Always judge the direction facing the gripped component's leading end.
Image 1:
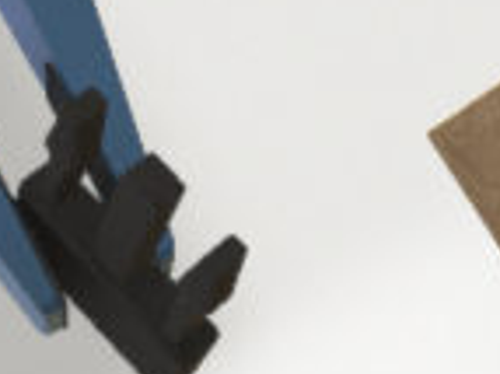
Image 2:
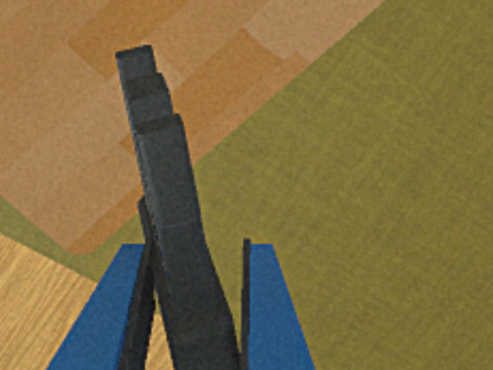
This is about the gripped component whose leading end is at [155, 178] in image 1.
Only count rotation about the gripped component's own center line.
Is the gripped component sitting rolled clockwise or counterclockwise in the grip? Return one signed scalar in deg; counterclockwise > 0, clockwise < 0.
15
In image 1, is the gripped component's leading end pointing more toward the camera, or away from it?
Toward
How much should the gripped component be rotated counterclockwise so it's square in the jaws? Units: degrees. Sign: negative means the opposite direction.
-15
